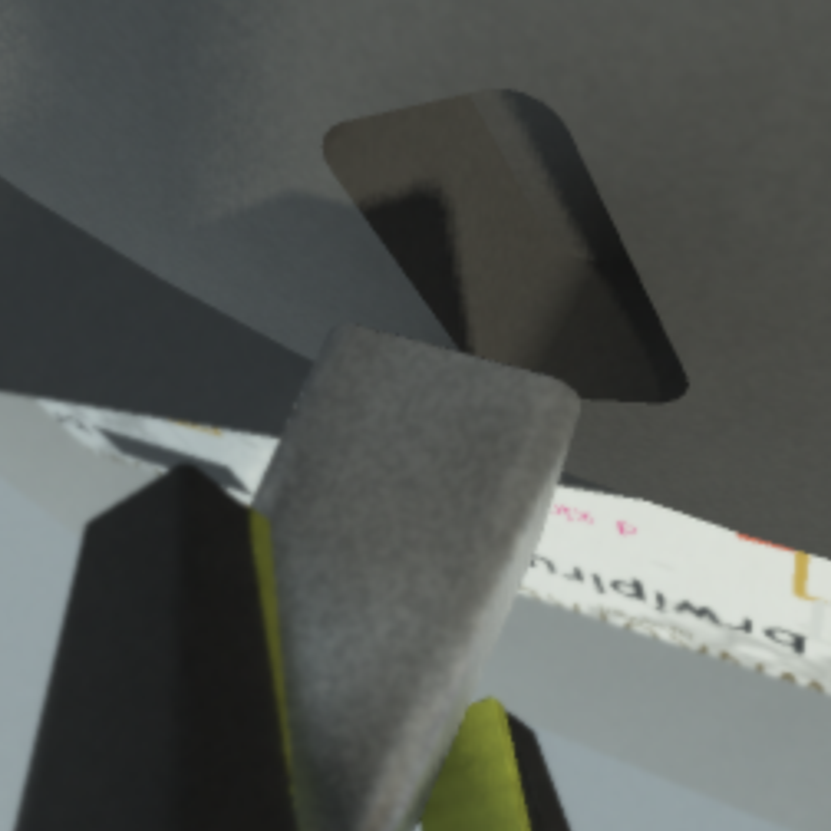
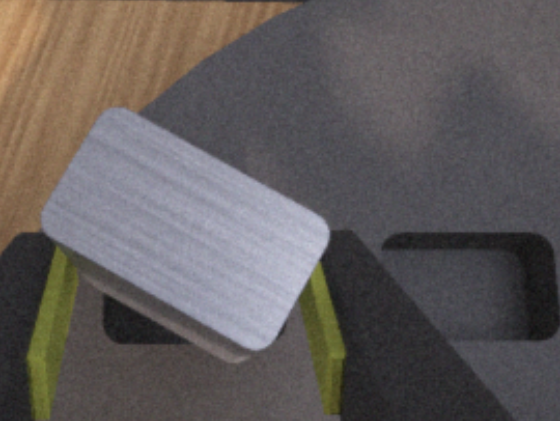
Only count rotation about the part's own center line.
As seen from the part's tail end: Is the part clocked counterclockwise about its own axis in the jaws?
no

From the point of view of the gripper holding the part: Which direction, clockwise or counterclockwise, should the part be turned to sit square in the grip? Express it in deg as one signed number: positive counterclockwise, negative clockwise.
30

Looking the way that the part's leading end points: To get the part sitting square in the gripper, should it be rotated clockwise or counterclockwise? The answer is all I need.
counterclockwise
